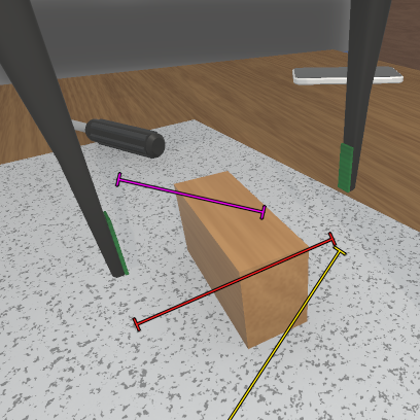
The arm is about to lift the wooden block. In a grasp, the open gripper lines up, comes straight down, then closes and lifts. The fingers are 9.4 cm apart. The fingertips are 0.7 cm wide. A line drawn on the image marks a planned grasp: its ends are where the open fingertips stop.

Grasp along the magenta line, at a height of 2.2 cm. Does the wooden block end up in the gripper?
No.
